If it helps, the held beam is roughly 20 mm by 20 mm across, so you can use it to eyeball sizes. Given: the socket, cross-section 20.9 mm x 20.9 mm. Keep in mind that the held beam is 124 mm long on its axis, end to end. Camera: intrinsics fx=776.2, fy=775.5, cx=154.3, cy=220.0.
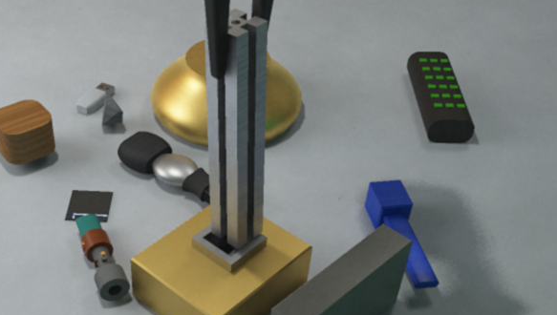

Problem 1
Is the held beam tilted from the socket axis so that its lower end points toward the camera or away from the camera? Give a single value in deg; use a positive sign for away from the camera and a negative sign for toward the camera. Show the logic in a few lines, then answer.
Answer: Lower end at (236, 231)
50 mm back along its center line: (236, 157)
If it were straight, that would be at (241, 160)
The difference has a component of 2.3 px away from the camera
At about 1.21 px/mm, that's 2.3 / 1.21 = 1.9 mm
Its top leans asin(1.9 / 50) = 2° that way, so its lower end points toward the camera
Answer: -2
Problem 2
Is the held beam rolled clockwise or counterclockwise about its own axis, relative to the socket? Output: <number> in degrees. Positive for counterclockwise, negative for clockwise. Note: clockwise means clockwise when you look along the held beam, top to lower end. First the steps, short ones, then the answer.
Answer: Across its lower end, its midline runs from (223, 223) to (250, 240)
Matched to the socket, that would run from (223, 224) to (250, 239)
So it's rolled about 2° clockwise
Answer: -2
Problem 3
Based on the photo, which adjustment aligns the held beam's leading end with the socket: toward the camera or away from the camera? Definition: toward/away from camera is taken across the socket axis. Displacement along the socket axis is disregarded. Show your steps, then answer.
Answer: Lower end at (236, 231), socket at (229, 237)
Gap along the axis ≈ 0.9 mm
Pushed straight in, it lands at (236, 233)
Its miss has a component of 5.0 px away from the camera
Scale that way ≈ 1.25 px/mm
Offset = 5.0 / 1.25 = 4.0 mm
Answer: Toward
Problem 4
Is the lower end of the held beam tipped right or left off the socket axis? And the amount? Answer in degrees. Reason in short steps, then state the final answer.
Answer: Lower end at (236, 231)
50 mm back along its center line: (236, 157)
If it were straight, that would be at (241, 160)
The difference has a component of 5.5 px left
At about 1.98 px/mm, that's 5.5 / 1.98 = 2.8 mm
Its top leans asin(2.8 / 50) = 3° that way, so its lower end points right
Answer: Right, 3 deg
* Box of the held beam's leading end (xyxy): [211, 215, 262, 249]
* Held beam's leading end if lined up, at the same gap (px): (229, 236)
